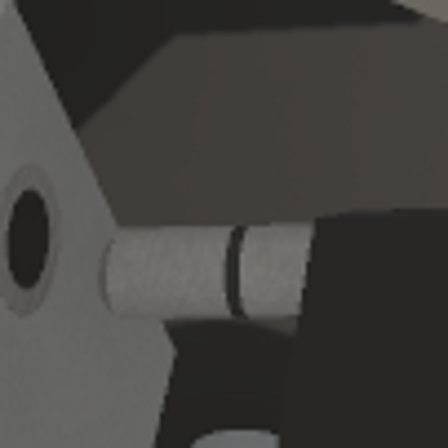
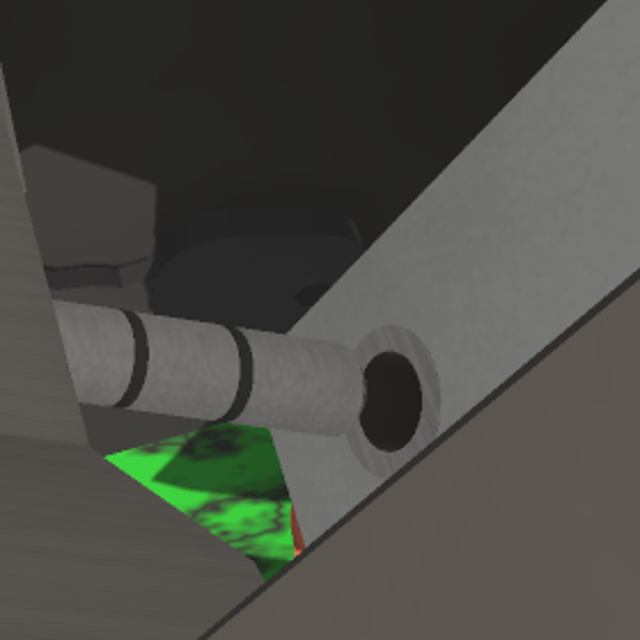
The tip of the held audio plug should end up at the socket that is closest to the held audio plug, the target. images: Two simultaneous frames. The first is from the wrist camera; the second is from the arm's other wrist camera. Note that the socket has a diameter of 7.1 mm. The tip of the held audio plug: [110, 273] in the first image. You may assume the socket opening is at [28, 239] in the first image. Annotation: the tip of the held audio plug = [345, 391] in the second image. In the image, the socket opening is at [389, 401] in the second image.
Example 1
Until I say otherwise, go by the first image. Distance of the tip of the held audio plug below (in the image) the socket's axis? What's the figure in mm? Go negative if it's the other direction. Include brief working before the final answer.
Leading end at [110, 273], socket at [28, 239]
Gap along the axis ≈ 5.4 mm
Pushed straight in, it lands at [33, 275]
Its miss has a component of 36.1 px down in the image
Scale that way ≈ 14.42 px/mm
Offset = 36.1 / 14.42 = 2.5 mm
Answer: 2.5
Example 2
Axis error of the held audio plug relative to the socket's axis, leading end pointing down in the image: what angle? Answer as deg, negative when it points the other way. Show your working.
Leading end at [110, 273]
10 mm back along its center line: [251, 270]
If it were straight, that would be at [251, 270]
The difference has a component of 0.1 px up in the image
At about 14.39 px/mm, that's 0.1 / 14.39 = 0.0 mm
Its tail end leans asin(0.0 / 10) = 0° that way
Answer: 0
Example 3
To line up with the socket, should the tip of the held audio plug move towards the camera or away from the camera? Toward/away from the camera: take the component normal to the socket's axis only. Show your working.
The first image: leading end at [110, 273], socket at [28, 239]
The second image: leading end at [345, 391], socket at [389, 401]
Let g be the gap along the axis, d the offset away from the first image's camera, and s the offset downward in the first image
s ≈ 2.5 mm
In the first image it looks 5.4 mm out along the axis: 0.92 g + 0.39 d - 0.01 s = 5.4
In the second image it looks -0.3 mm across the axis (down is positive): -0.94 d + 0.33 s = -0.3
Solving: g = 5.4 mm, d = 1.2 mm
Answer: Towards
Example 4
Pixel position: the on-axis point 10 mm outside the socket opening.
[170, 236]
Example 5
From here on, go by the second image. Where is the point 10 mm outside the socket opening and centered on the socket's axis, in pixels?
[262, 382]
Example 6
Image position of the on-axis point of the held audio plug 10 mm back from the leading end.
[213, 372]
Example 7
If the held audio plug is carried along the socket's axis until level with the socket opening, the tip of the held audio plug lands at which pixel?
[415, 401]
